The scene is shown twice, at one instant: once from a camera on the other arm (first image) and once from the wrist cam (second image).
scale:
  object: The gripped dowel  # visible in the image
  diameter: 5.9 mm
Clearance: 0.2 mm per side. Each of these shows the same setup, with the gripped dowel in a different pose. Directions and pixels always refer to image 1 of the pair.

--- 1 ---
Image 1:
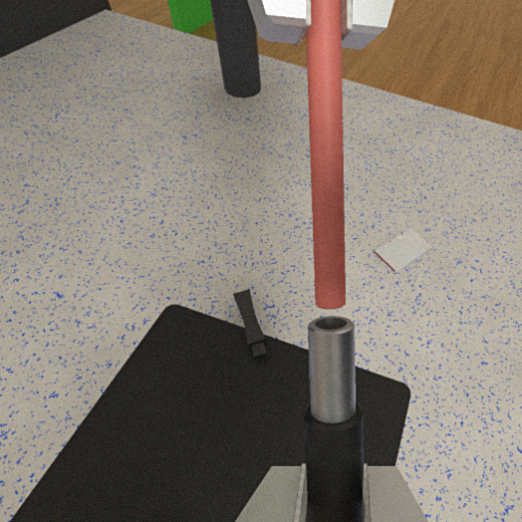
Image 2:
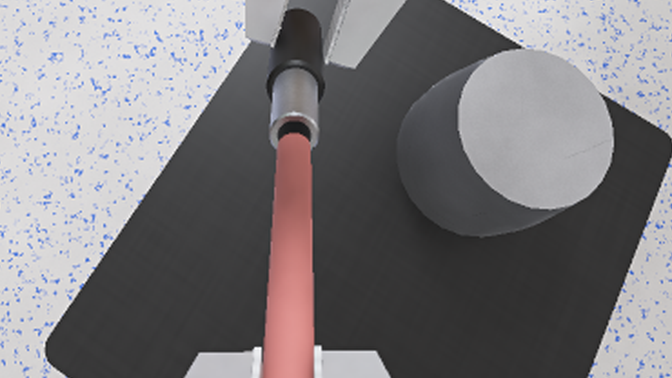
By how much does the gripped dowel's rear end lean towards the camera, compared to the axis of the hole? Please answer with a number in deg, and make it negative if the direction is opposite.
0
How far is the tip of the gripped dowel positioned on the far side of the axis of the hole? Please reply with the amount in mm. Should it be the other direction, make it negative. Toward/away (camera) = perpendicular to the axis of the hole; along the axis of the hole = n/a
0.0
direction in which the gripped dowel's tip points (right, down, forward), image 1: [0.01, 0.98, 0.21]

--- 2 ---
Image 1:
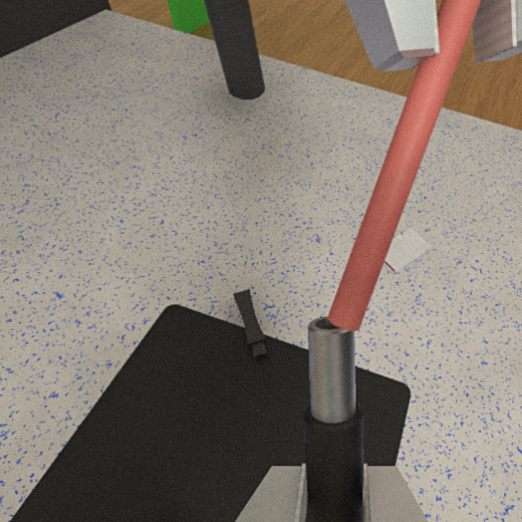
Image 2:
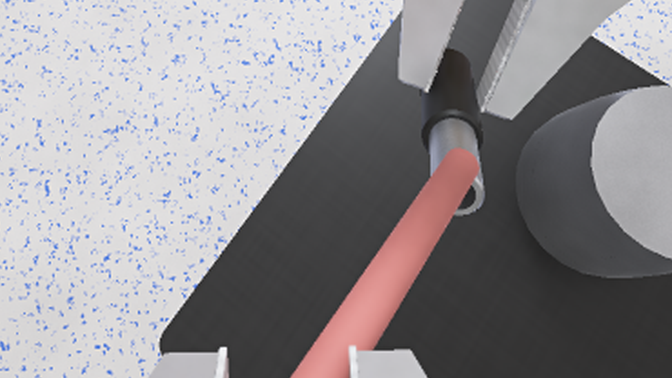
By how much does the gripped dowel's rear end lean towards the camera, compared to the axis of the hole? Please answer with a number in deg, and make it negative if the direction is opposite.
-7
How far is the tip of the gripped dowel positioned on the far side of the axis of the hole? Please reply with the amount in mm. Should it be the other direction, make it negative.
-7.9
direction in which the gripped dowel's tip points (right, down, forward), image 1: [-0.34, 0.94, 0.08]

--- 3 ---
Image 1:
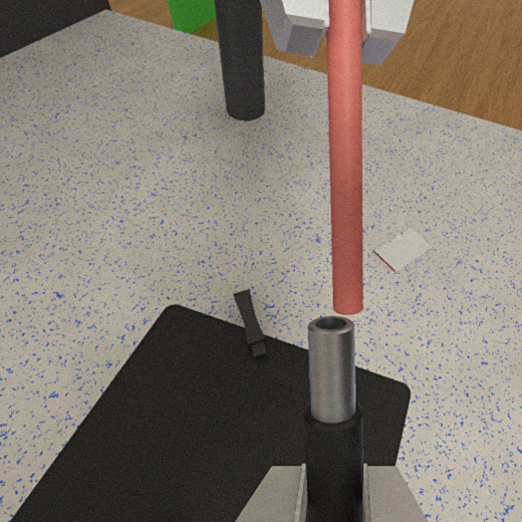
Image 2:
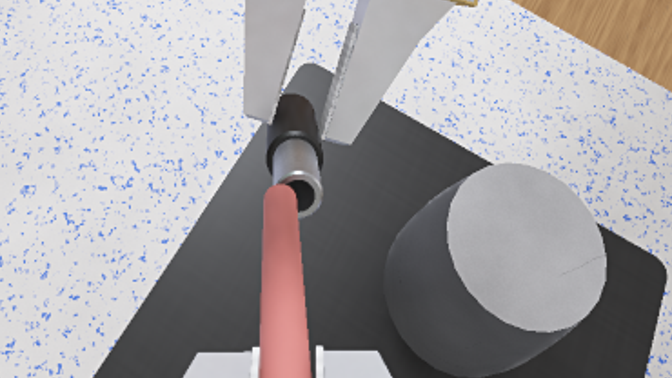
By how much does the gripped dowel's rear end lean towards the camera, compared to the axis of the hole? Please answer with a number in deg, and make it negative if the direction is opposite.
0
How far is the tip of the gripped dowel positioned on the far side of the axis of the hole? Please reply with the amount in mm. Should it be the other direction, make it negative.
0.4
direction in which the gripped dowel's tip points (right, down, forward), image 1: [0.01, 0.98, 0.21]

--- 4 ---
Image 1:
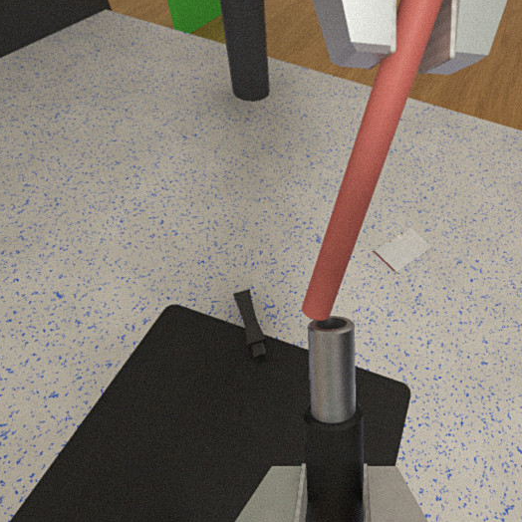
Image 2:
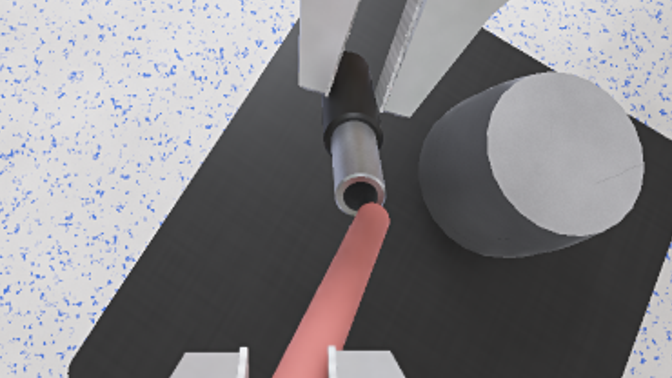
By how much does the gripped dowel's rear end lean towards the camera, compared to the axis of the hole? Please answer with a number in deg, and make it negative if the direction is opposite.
12
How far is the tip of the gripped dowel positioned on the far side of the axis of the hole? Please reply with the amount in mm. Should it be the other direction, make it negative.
3.2
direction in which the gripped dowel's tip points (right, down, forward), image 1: [-0.31, 0.87, 0.38]

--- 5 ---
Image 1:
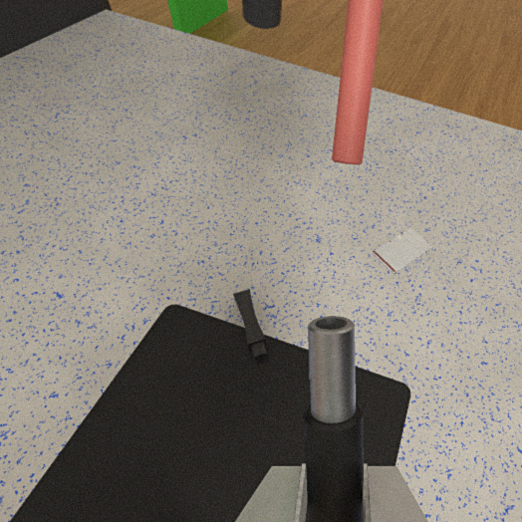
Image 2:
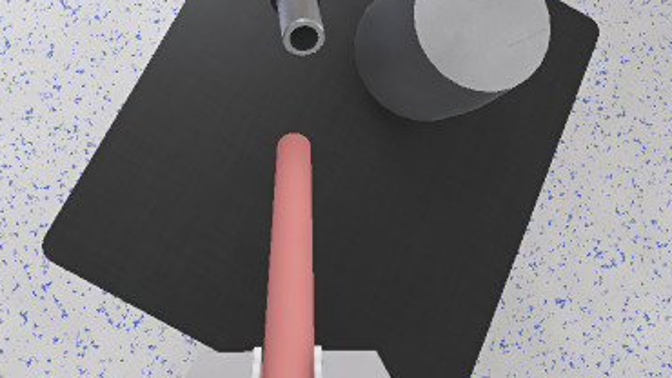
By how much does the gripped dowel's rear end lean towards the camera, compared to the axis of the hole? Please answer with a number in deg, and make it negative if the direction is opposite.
6
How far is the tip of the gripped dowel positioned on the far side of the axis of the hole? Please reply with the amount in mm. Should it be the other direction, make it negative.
5.2
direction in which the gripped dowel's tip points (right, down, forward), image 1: [-0.12, 0.95, 0.30]
